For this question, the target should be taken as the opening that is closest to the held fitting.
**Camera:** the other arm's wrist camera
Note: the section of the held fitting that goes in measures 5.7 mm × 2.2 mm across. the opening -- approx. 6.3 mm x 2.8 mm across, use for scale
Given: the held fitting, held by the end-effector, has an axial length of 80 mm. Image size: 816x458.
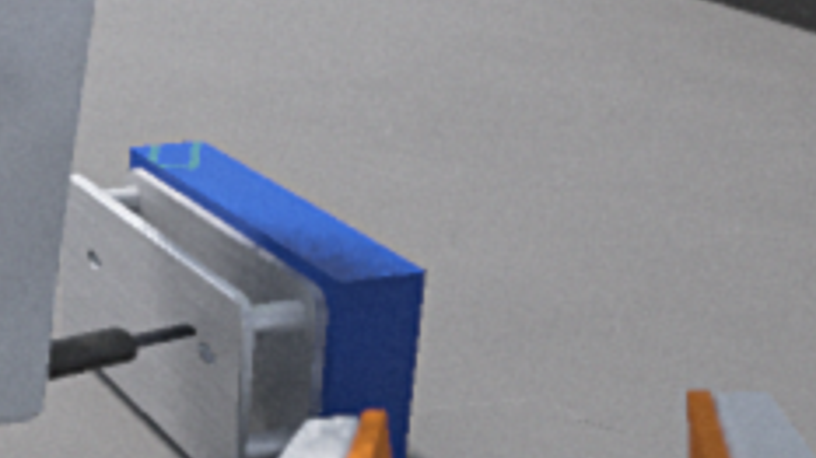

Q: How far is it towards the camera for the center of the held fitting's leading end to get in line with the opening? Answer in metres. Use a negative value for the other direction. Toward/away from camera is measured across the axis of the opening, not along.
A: 0.004

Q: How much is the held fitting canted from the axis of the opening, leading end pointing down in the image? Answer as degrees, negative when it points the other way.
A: -3

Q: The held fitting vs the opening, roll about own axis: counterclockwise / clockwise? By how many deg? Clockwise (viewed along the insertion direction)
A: Unclear from this view: probably between 0 degrees and 47 degrees counterclockwise. A closer look or another angle would help.

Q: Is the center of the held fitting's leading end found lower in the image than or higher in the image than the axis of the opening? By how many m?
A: 0.004 m higher

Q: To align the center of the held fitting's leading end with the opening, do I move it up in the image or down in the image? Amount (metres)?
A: 0.004 m down

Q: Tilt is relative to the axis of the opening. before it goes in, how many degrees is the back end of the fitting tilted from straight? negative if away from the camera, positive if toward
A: +7°

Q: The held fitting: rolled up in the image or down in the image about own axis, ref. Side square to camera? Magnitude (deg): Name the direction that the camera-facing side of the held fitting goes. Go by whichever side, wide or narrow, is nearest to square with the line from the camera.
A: Hard to tell from this view: somewhere between 4 degrees up and 43 degrees down. A closer look or another angle would help.
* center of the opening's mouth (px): x=207, y=353
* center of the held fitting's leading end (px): x=187, y=330
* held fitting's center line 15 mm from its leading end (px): x=107, y=347
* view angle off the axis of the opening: 65 degrees
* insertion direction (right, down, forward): [0.81, -0.20, 0.55]
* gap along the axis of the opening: 0.001 m
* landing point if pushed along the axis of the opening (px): x=193, y=329
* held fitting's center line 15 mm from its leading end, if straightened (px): x=101, y=343
